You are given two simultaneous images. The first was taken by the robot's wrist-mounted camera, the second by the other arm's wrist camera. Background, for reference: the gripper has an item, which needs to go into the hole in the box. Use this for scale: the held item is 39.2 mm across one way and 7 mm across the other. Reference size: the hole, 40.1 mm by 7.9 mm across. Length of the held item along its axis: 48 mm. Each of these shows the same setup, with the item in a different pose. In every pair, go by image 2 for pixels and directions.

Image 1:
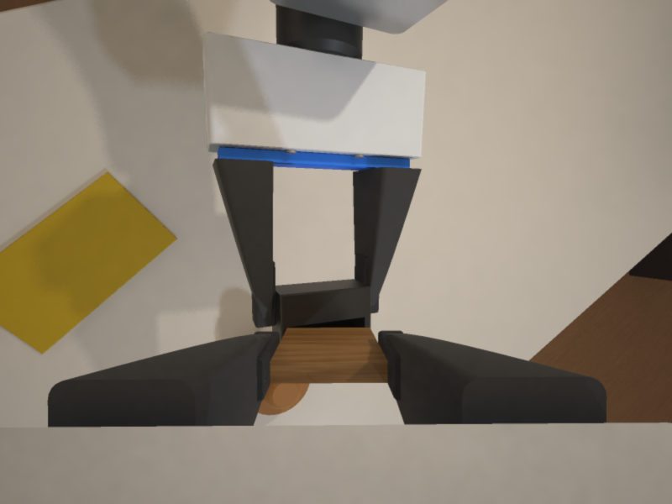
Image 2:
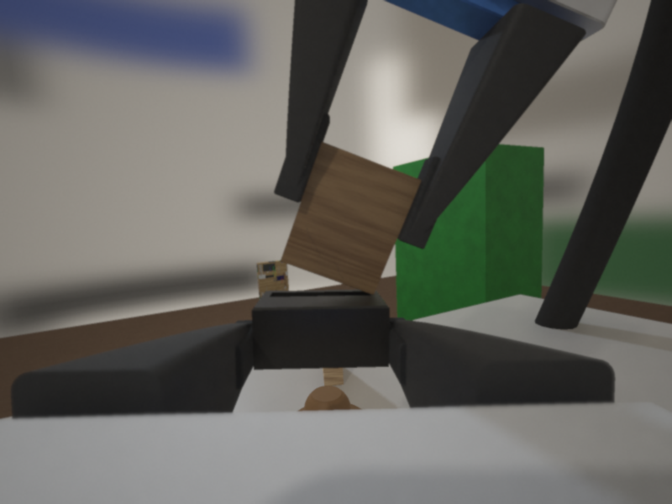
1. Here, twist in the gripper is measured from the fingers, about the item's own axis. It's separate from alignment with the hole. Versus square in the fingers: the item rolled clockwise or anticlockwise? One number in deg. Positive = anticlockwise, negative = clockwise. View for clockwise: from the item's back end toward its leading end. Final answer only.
0

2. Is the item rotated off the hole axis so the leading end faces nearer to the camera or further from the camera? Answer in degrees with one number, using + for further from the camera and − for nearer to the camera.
6

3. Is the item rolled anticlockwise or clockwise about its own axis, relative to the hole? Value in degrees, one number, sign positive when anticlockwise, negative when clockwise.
-1

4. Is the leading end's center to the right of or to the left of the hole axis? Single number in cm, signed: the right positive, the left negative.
0.29
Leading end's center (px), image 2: x=327, y=276

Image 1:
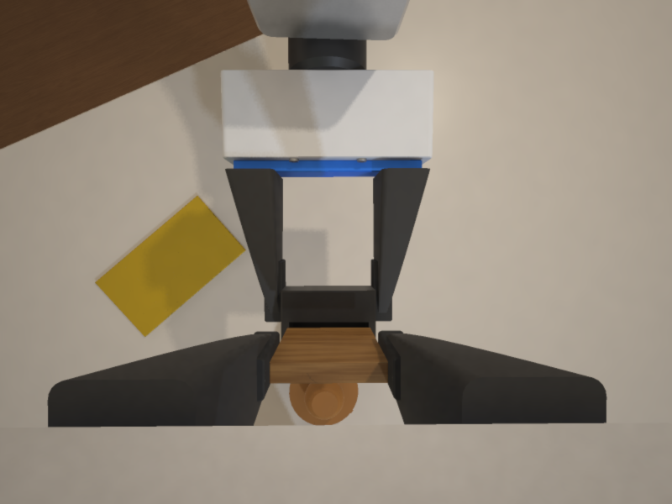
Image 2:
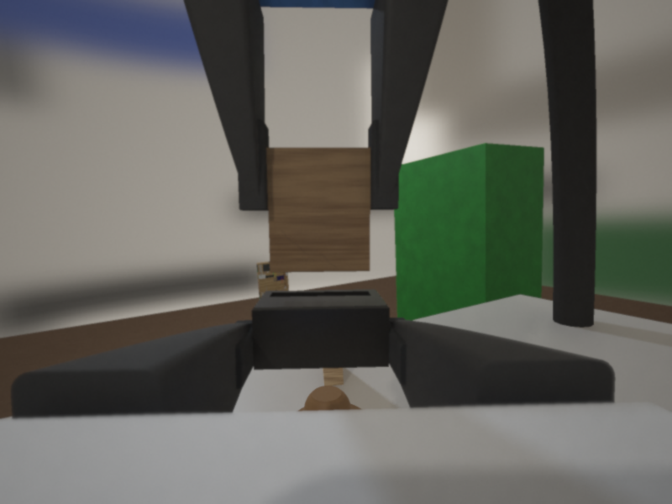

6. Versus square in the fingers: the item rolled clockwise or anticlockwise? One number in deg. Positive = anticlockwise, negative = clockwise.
0

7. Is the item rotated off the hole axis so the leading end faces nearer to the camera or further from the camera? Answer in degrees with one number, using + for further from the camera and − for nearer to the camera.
0

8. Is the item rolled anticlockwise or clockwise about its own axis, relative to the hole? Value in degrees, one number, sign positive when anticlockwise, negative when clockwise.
0

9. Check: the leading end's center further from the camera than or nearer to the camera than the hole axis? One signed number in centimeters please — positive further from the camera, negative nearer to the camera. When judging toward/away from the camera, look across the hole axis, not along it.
0.00

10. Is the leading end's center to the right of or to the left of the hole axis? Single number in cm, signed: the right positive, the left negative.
0.00
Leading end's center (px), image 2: x=320, y=270

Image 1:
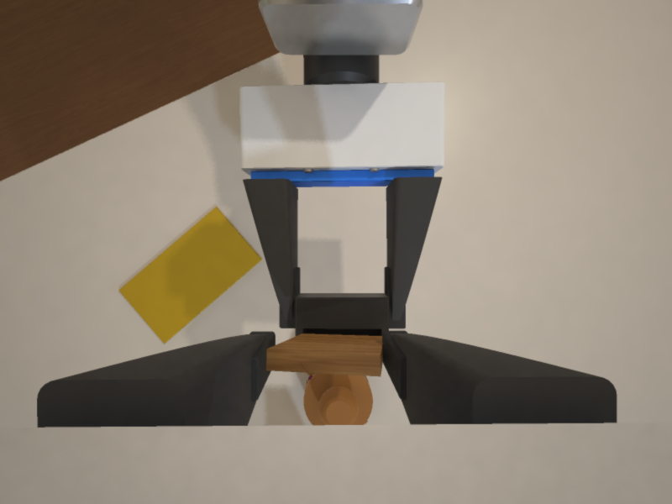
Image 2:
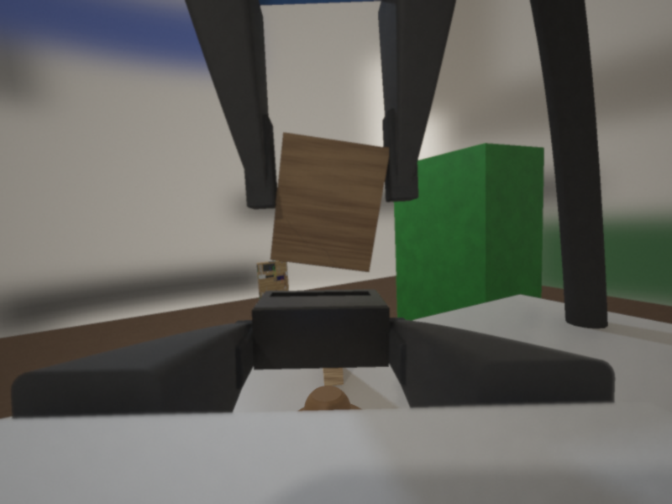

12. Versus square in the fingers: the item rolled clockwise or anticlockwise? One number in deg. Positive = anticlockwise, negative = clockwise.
-1

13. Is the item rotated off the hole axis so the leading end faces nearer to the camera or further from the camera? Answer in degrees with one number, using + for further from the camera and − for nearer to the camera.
6

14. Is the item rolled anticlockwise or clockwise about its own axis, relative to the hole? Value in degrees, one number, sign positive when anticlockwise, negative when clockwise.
0

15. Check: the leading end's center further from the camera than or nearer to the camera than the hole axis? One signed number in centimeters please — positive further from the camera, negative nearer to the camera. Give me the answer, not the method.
-0.01

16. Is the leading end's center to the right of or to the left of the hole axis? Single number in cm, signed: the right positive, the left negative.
0.00
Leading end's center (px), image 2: x=320, y=264
